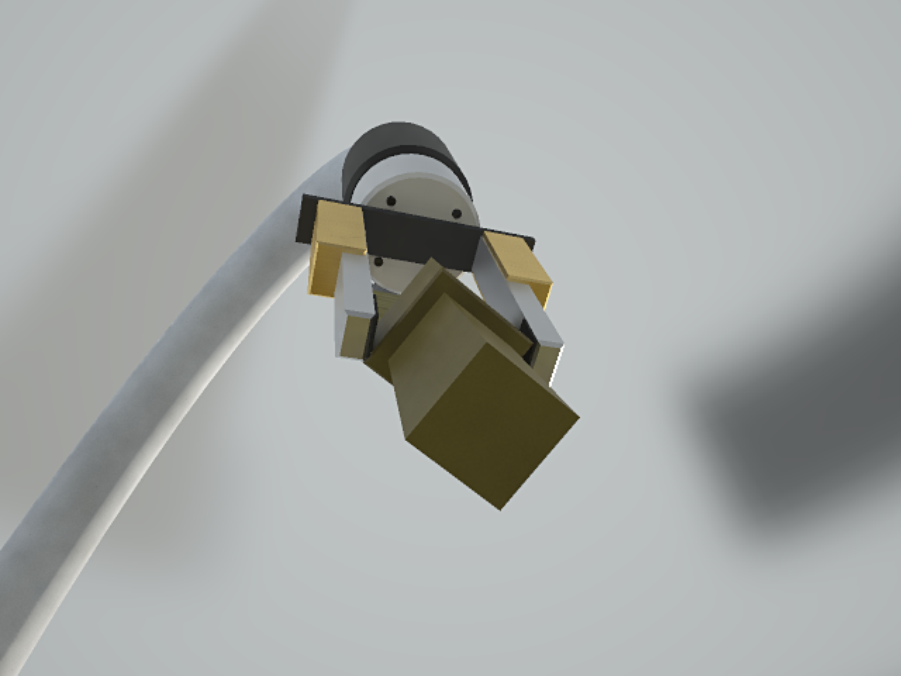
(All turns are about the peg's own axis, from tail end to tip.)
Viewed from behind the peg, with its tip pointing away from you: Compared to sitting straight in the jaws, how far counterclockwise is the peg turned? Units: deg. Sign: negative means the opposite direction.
29

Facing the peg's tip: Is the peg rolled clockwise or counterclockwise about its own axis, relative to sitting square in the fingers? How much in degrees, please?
29° clockwise

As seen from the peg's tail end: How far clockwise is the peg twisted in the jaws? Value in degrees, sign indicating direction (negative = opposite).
-29
